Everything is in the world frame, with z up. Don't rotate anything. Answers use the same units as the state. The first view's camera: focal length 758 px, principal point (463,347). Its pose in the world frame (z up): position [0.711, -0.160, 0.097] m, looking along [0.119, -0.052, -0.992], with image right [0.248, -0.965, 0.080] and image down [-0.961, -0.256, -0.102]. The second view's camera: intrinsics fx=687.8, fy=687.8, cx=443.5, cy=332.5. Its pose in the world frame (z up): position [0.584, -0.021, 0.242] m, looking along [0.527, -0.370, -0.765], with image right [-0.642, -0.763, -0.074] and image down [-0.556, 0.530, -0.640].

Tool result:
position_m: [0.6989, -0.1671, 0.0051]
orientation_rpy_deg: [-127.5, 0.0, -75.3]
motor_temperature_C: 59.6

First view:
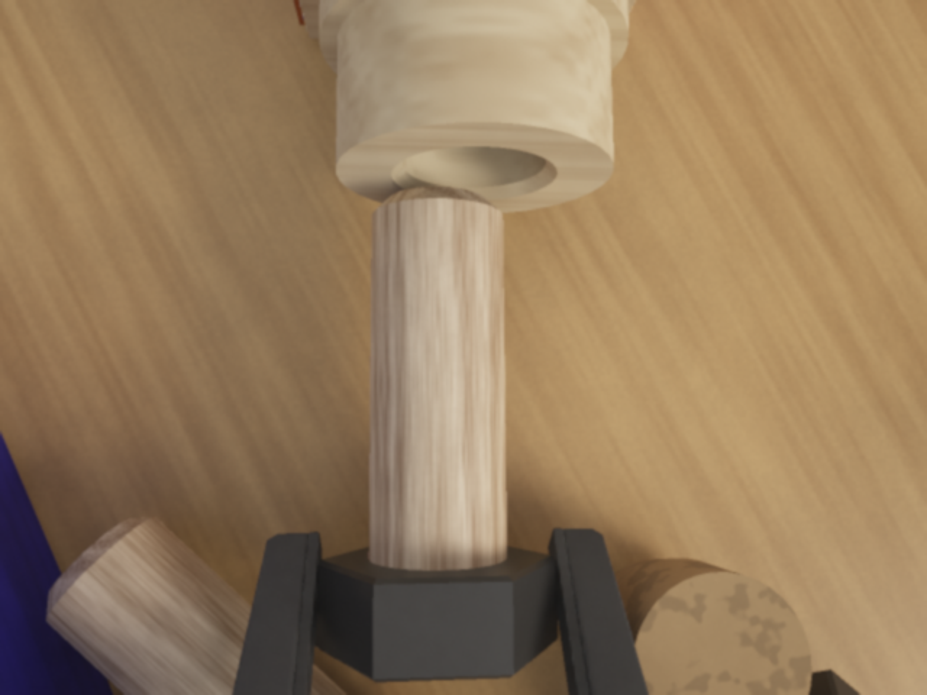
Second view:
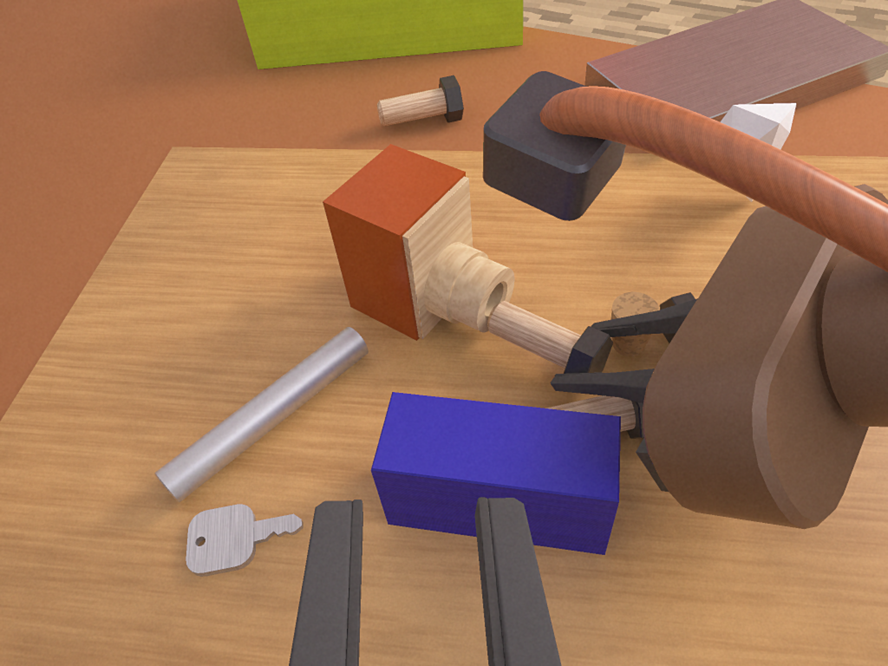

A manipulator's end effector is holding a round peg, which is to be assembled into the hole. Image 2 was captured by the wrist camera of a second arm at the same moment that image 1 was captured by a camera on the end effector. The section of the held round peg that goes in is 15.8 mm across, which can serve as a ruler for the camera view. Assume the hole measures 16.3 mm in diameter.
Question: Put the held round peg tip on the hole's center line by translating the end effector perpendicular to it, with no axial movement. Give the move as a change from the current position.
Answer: [0.0010, -0.0039, 0.0053]
